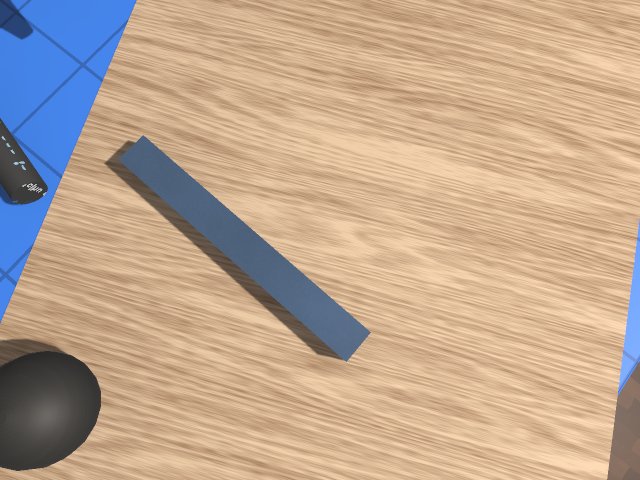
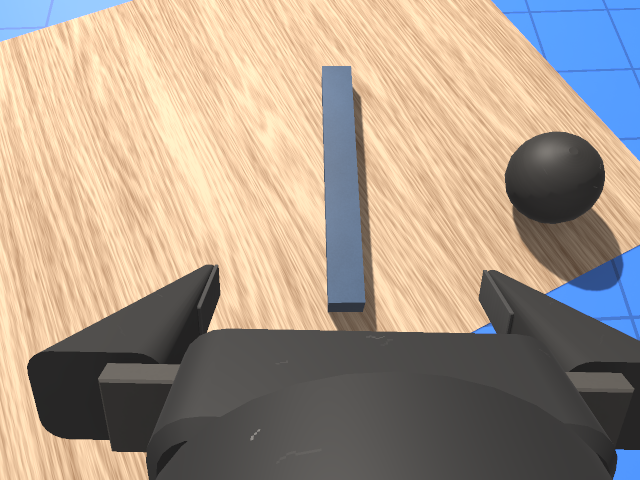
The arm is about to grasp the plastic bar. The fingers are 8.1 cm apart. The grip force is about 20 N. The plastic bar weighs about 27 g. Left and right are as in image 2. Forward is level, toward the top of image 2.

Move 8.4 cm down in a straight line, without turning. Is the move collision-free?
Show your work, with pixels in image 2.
Path of the gripper's tip: (350, 282) to (338, 350)
Height above the table: 8.2 cm to -0.2 cm
After 6.7 cm, a finger hits the marker at (447, 357).
Answer: No
